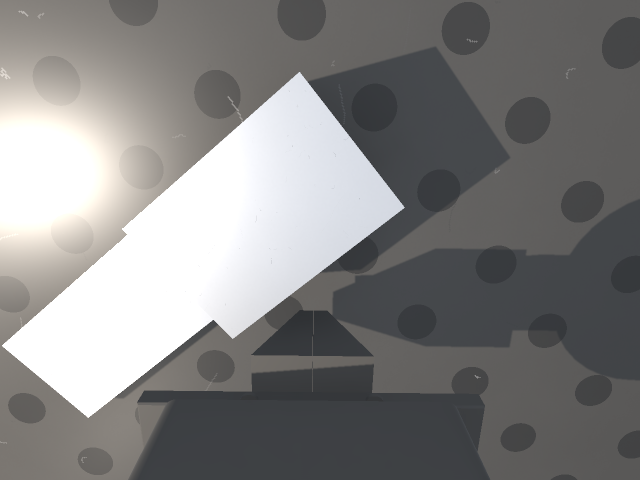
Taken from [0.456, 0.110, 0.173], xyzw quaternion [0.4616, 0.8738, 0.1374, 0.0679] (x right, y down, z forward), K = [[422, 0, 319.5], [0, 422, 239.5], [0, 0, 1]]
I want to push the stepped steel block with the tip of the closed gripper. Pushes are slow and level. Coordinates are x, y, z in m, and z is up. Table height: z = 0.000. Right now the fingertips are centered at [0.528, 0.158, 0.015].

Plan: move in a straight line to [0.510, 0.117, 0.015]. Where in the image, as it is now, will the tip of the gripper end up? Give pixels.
[253, 237]

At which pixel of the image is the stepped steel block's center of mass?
[226, 235]

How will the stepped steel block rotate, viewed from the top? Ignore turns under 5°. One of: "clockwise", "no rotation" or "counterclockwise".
counterclockwise

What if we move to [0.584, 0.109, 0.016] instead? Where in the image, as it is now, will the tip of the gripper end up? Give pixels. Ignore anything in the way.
[145, 362]

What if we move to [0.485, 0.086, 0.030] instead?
[206, 138]
